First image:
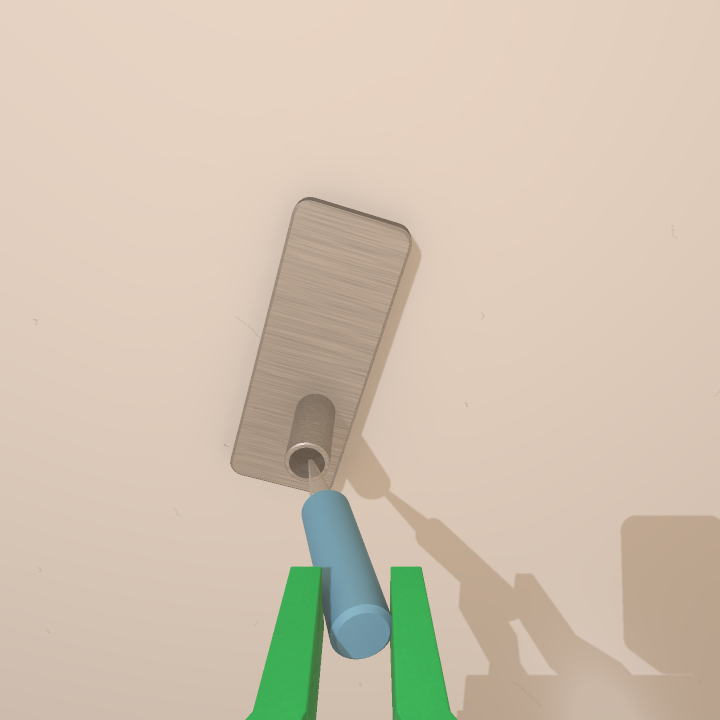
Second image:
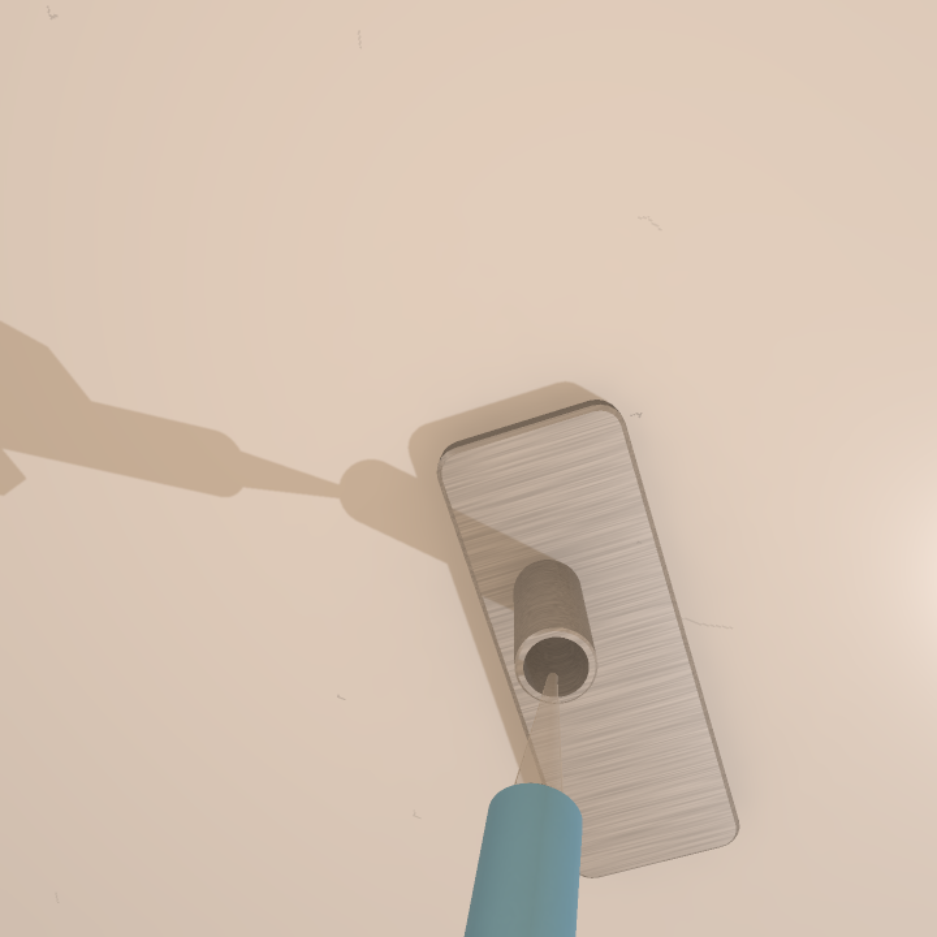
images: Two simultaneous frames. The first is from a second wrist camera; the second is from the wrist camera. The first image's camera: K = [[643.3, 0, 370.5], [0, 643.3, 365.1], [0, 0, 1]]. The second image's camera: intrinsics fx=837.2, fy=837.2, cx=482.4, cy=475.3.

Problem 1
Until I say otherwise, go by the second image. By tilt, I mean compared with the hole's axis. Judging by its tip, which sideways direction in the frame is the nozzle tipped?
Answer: Right
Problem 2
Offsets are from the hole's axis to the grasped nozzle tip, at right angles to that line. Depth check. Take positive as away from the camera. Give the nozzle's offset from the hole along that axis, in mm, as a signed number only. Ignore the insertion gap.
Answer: +1.2
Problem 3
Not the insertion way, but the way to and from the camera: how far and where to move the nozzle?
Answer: 1.2 mm closer to the camera
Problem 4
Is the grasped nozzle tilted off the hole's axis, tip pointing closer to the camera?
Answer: yes
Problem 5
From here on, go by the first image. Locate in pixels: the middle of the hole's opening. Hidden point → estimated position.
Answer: (306, 463)
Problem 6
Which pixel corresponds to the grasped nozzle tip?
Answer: (310, 461)
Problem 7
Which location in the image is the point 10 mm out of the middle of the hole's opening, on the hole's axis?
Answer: (303, 484)
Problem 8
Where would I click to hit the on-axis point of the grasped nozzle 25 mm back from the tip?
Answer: (325, 508)
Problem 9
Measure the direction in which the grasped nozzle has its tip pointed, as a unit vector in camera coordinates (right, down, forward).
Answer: [-0.22, -0.30, 0.93]
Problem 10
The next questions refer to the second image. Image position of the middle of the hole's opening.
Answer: (556, 667)
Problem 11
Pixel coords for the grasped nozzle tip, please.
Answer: (552, 676)
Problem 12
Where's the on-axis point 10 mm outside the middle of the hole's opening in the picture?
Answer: (560, 701)
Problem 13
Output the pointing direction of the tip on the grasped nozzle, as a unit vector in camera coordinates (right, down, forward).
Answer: [0.16, -0.43, 0.89]
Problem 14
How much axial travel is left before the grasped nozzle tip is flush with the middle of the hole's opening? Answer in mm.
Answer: 0.3 mm
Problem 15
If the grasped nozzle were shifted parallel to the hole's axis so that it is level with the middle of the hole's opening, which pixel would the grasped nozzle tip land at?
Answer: (552, 675)
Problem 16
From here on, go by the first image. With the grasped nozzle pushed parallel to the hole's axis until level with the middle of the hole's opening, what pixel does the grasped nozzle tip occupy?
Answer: (310, 460)
